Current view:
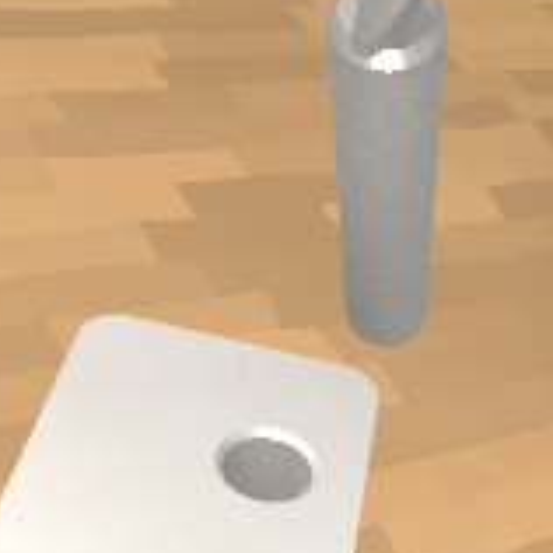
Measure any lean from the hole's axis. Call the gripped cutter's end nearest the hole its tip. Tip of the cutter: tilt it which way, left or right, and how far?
8° to the left

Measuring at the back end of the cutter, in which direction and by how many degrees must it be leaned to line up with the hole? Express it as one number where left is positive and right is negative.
-8°

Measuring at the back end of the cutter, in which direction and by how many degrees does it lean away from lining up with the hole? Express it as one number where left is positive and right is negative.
+8°

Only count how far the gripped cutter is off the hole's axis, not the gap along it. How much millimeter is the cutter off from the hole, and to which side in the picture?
10.3 mm to the right

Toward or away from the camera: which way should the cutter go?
Toward the camera

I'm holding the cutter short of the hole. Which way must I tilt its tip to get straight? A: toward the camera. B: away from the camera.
A
